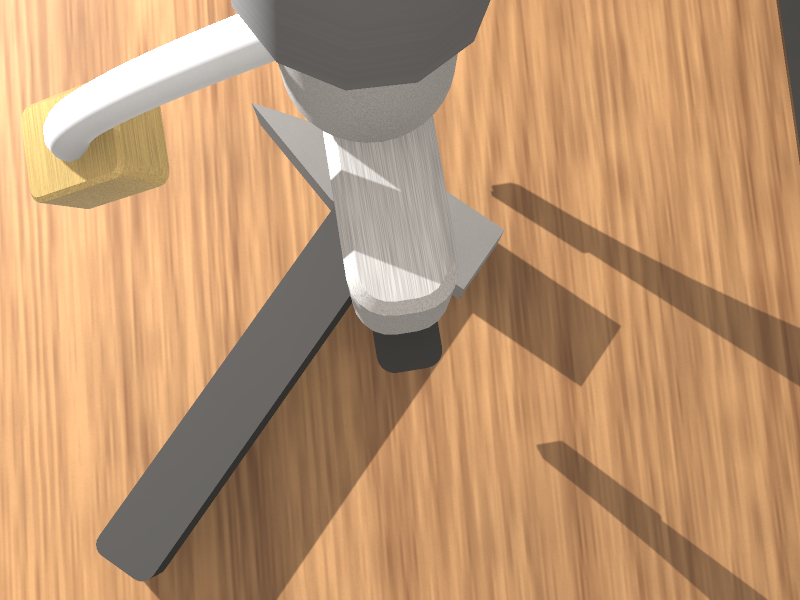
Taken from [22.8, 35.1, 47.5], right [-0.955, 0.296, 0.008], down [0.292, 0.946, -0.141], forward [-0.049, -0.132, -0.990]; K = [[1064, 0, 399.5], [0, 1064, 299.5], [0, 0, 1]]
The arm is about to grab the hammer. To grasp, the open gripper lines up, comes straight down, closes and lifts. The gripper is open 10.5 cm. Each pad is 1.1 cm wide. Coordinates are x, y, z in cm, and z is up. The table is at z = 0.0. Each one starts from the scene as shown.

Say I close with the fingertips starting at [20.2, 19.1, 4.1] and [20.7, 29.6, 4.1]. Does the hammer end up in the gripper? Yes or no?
No

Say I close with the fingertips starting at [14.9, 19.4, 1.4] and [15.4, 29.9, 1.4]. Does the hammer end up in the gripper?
No
